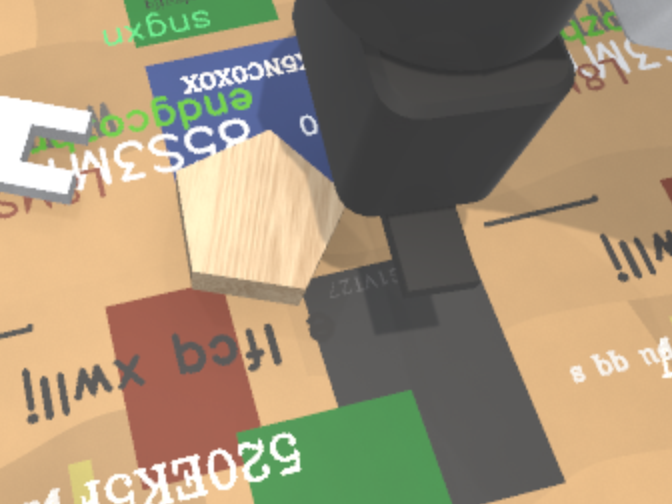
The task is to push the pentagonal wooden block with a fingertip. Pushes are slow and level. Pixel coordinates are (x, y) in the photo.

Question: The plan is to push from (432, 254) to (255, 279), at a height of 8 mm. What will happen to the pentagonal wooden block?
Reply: It slides, and turns clockwise by about 35° (seen from above).

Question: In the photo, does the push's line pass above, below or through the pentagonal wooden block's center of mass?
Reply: Below it

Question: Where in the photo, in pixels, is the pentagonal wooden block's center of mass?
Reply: (256, 220)
